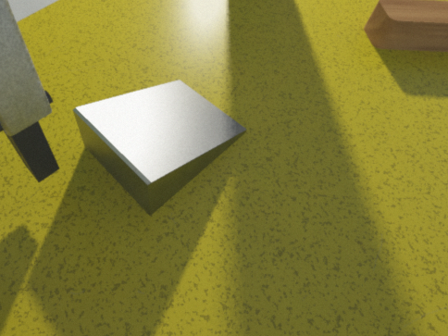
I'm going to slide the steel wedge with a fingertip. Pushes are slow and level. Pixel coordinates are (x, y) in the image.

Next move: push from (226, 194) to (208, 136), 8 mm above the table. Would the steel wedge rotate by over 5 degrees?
Yes
